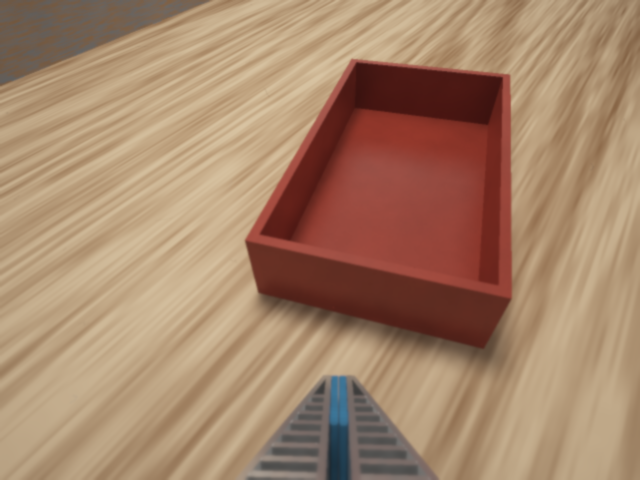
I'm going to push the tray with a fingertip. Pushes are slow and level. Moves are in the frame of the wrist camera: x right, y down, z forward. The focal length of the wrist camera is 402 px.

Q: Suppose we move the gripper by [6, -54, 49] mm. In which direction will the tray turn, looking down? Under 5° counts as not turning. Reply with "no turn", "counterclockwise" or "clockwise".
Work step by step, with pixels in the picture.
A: The push goes from [338, 401] to [346, 237].
In the picture, it goes mostly up.
The center of mass is at [400, 177]. Projected to the push's height, it's at [399, 183].
The push's line passes left of the center of mass.
Pushing up, left of the center of mass, turns it clockwise.
Answer: clockwise
